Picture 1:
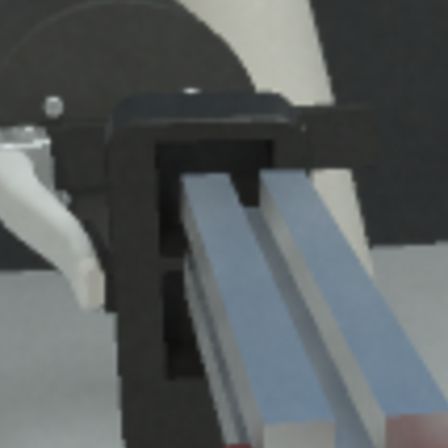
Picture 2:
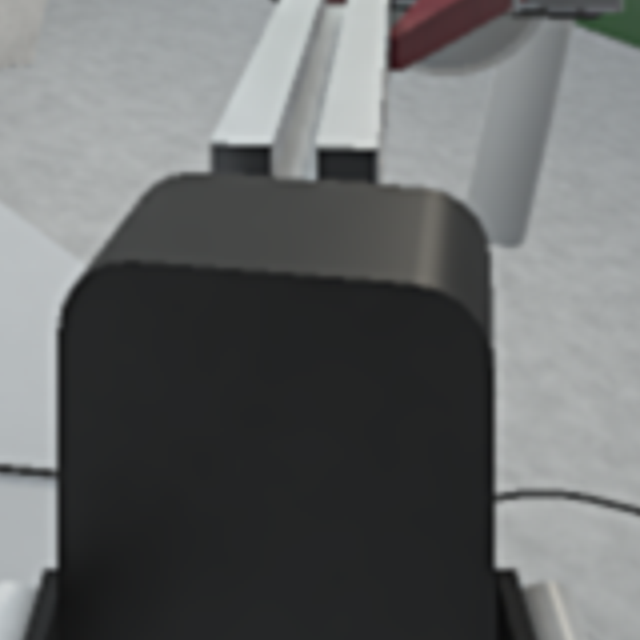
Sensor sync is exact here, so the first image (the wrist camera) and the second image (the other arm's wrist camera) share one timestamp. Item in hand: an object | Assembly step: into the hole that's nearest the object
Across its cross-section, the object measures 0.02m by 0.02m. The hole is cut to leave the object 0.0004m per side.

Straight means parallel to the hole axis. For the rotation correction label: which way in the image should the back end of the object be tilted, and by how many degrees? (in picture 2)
Right, 4°

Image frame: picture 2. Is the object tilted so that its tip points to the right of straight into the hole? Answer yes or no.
yes
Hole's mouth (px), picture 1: (216, 198)
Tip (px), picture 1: (244, 232)
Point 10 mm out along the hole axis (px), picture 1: (219, 215)
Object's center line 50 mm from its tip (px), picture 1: (290, 341)
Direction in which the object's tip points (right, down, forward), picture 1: [-0.18, -0.40, 0.90]
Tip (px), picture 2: (293, 229)
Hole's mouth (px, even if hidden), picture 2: (296, 317)
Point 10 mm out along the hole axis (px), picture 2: (310, 272)
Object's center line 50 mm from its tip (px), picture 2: (323, 100)
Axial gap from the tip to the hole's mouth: 20.7 mm
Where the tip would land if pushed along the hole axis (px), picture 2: (260, 314)
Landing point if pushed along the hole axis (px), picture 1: (237, 197)

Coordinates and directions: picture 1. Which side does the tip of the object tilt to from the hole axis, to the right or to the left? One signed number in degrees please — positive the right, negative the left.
-4

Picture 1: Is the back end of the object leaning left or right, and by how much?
Right, 4°
